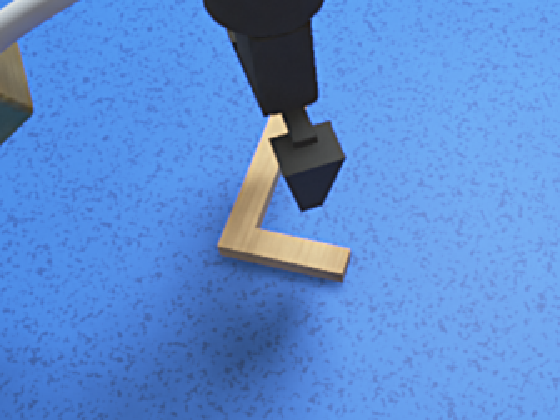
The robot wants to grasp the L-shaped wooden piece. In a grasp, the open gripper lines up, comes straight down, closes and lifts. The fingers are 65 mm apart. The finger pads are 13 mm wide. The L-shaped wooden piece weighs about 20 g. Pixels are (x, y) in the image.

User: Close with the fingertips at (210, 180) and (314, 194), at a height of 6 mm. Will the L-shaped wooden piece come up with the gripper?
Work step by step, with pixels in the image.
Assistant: Way in: clear.
The fingers overlap it by 4 mm from their tips.
Width at the pads: 17 mm
Once gripped, the pads press on it head-on.
Weight: about 20 g
Center of mass: (276, 194), 12 mm horizontally from the middle of where it's gripped
The pads can hold that.
Answer: Yes
